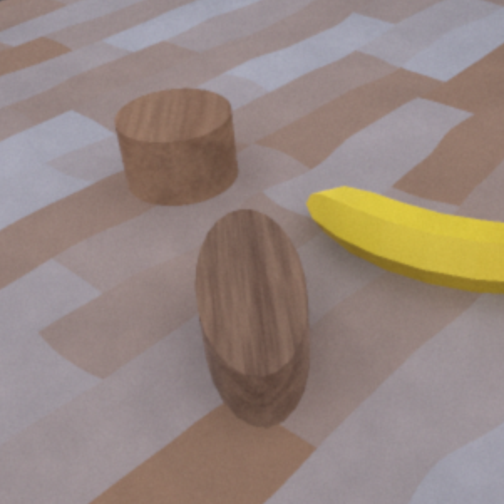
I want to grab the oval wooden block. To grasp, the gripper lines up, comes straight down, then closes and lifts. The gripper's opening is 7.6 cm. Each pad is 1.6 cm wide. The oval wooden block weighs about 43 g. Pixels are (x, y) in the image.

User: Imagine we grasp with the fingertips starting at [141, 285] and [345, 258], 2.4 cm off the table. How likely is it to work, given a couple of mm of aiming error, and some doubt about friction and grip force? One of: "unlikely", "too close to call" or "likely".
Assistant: too close to call
